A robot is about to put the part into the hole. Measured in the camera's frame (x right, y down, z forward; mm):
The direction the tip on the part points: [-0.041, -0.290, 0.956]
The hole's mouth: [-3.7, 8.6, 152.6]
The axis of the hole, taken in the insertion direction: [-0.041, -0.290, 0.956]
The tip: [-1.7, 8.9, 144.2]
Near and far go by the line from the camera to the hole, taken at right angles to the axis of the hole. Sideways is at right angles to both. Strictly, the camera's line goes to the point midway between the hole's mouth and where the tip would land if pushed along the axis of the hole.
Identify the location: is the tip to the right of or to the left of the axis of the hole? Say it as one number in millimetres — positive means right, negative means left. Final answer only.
+2
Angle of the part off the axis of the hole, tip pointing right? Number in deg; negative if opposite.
0
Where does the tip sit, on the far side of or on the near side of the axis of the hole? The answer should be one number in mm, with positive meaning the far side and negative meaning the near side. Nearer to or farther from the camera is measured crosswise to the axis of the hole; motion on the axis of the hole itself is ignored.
-2
